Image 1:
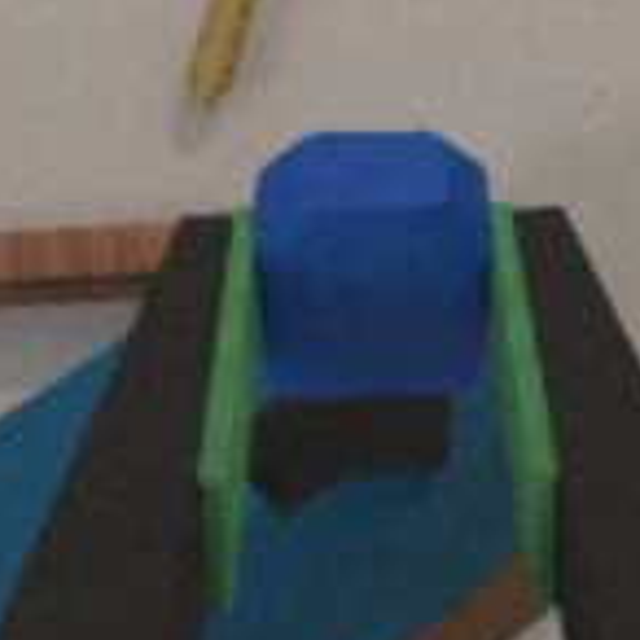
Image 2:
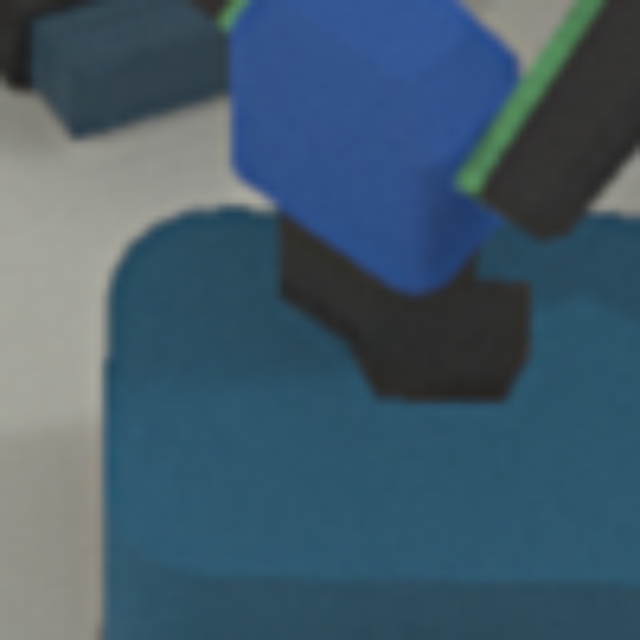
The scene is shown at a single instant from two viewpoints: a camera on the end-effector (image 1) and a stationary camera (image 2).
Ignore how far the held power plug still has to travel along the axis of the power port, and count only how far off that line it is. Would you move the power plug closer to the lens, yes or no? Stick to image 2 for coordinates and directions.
Yes
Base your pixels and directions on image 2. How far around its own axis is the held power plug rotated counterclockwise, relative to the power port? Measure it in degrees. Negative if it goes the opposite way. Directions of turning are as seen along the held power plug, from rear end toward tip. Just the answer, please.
-38
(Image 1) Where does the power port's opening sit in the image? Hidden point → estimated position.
[305, 438]
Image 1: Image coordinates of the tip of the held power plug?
[377, 426]
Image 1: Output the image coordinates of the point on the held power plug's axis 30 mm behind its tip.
[372, 238]
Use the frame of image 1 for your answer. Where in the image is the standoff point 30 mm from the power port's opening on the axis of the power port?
[292, 253]
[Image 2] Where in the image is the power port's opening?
[440, 340]
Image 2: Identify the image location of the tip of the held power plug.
[366, 286]
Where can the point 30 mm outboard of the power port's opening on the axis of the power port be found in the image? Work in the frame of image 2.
[452, 132]
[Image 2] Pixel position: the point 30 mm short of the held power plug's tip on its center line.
[375, 76]
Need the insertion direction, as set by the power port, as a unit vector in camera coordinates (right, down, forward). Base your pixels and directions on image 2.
[0.03, 0.58, 0.81]
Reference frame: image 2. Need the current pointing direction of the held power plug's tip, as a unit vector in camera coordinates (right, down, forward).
[0.03, 0.58, 0.81]
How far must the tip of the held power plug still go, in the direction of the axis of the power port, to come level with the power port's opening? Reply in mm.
1 mm
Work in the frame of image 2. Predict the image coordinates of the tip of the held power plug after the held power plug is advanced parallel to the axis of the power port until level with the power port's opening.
[366, 294]
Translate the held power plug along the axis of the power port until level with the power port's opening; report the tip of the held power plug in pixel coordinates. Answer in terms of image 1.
[377, 433]
